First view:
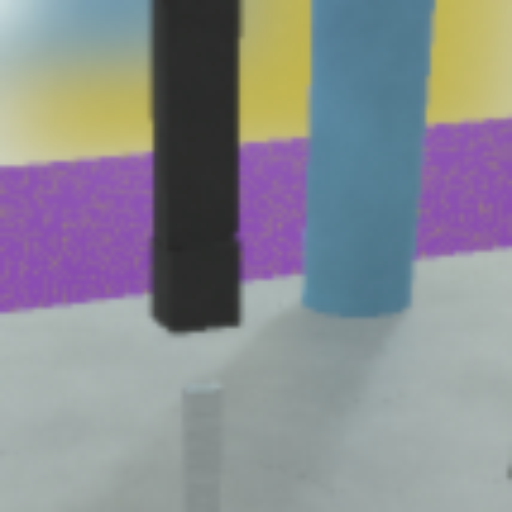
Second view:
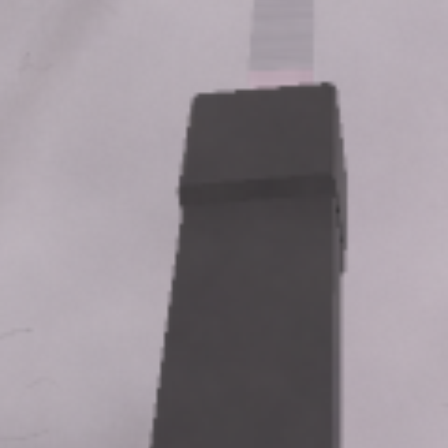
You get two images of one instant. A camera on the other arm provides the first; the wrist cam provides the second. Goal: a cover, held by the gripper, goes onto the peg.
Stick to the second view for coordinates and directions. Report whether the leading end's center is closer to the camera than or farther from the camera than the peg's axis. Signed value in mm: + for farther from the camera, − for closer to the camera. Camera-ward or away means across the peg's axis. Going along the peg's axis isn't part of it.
-1.3

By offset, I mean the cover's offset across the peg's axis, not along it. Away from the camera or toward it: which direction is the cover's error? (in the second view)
Toward the camera.

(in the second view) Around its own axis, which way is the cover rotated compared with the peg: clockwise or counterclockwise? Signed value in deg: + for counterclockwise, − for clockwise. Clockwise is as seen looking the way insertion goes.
4

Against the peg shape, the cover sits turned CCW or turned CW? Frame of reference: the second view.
CCW

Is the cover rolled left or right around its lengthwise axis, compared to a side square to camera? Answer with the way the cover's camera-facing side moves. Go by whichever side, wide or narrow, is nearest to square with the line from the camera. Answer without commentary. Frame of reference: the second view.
Left

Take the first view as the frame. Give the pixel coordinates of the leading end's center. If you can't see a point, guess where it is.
(195, 322)

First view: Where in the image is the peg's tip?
(202, 387)

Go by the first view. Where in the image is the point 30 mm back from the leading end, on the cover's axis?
(195, 101)

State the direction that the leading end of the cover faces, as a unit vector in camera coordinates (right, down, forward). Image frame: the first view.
[0.06, 0.90, 0.42]

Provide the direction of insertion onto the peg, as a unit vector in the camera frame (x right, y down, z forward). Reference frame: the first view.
[0.04, 0.91, 0.41]

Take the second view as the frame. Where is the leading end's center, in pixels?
(270, 135)

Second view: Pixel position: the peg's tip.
(281, 86)

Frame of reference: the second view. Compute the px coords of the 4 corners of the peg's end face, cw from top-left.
(248, 70), (313, 68), (315, 102), (250, 104)

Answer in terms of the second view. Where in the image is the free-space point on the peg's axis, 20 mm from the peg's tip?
(276, 236)

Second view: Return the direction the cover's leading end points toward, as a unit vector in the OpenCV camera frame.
[-0.03, -0.64, 0.76]

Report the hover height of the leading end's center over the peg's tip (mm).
9.3 mm

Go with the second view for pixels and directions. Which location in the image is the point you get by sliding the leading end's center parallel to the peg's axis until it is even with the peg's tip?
(273, 71)

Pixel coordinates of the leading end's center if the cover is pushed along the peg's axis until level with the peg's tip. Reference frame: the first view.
(195, 384)

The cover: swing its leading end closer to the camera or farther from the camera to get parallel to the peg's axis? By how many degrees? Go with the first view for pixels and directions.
Closer, 1°
